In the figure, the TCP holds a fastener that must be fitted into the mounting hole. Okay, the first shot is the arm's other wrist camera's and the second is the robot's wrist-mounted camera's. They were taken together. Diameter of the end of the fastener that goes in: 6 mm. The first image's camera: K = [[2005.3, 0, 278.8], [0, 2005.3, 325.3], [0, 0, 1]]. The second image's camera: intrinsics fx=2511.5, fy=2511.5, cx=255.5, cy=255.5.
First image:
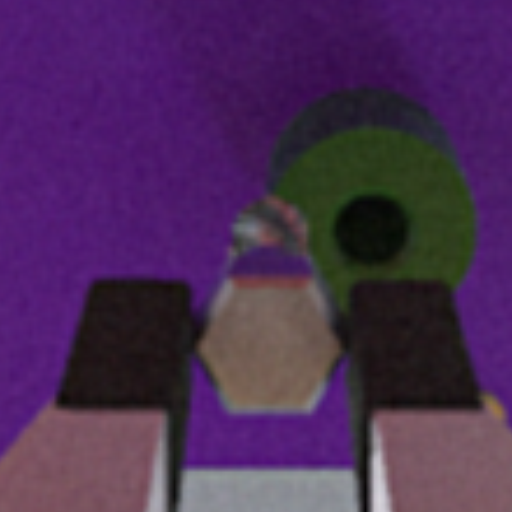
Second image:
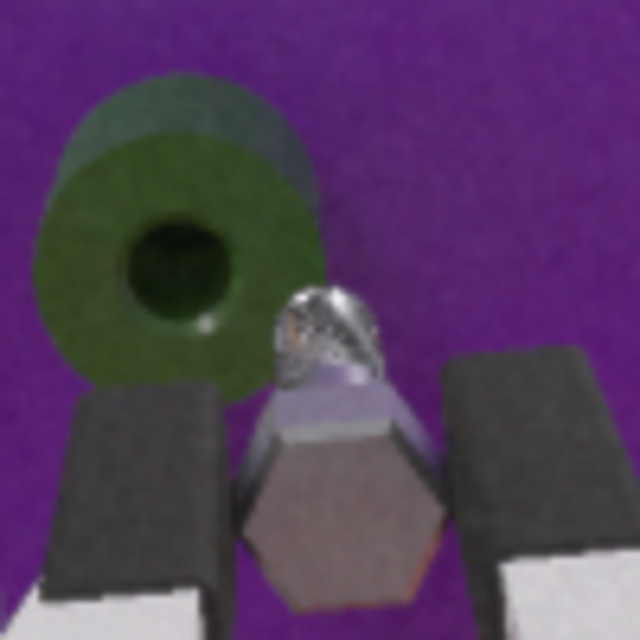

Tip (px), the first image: [270, 232]
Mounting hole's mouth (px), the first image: [371, 232]
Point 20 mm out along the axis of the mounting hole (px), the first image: [384, 305]
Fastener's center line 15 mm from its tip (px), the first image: [270, 289]
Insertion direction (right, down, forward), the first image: [0.00, -0.31, 0.95]
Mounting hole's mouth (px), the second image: [179, 275]
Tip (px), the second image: [326, 335]
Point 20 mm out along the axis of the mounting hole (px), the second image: [169, 383]
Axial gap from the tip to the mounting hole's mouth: 7.9 mm
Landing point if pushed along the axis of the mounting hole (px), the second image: [322, 295]
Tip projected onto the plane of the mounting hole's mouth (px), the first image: [270, 206]
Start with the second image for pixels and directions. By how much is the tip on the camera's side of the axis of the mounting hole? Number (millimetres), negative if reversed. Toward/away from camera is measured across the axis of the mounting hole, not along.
-1.3
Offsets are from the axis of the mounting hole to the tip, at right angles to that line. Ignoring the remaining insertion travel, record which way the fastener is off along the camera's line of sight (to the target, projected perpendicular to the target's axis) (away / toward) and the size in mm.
Away, 1.3 mm
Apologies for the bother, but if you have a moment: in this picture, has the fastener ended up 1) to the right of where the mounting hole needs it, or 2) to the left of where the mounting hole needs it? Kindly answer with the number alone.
1
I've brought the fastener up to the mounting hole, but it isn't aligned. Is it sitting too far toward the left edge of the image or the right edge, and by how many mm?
The right edge, 8.6 mm
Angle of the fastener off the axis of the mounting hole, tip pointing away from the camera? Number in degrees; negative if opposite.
0
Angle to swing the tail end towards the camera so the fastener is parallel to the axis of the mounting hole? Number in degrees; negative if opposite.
0
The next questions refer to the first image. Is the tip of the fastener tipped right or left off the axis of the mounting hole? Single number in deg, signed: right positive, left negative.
0
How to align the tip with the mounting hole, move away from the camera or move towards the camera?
Away
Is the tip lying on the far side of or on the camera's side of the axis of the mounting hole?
Camera's side
